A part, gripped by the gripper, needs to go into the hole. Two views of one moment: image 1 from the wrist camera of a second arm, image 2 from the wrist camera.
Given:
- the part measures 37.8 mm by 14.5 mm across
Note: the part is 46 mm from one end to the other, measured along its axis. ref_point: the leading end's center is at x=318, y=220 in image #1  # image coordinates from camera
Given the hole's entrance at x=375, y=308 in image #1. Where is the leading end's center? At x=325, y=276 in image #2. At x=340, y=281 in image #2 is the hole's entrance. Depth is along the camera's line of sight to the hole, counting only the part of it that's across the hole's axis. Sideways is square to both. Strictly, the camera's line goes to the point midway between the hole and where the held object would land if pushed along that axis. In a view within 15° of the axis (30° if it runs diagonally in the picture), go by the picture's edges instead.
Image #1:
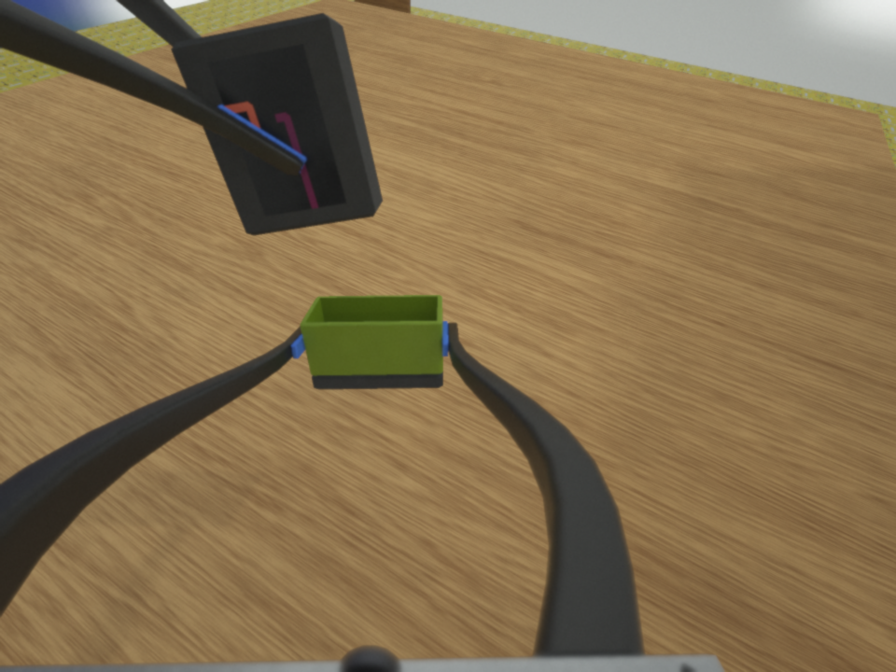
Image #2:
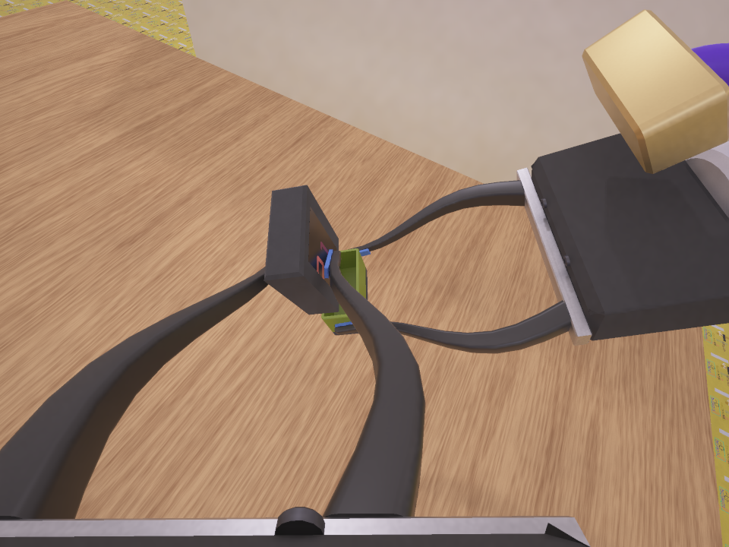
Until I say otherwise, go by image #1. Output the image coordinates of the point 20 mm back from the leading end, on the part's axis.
x=295, y=148

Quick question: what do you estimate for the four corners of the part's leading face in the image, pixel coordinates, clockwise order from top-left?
x=253, y=235, x=269, y=224, x=379, y=206, x=373, y=216

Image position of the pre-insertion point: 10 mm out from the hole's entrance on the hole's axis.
x=372, y=280

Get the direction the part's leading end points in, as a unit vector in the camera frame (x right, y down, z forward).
[0.15, 0.85, 0.50]

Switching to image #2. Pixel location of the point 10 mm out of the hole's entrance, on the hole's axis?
x=335, y=273

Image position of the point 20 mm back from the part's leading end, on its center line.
x=310, y=259

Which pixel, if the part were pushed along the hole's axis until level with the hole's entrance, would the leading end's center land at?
x=341, y=303

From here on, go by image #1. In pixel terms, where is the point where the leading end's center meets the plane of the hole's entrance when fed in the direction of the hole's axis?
x=333, y=310

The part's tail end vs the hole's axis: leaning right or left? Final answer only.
Left

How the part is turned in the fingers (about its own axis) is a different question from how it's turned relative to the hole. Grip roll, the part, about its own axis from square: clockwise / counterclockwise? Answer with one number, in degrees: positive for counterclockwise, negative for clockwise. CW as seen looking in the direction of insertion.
2

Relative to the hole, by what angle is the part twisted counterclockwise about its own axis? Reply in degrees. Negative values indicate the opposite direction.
-1

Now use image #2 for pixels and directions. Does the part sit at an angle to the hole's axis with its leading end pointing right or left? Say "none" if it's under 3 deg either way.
Right

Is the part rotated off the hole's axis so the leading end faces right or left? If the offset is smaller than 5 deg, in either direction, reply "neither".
neither
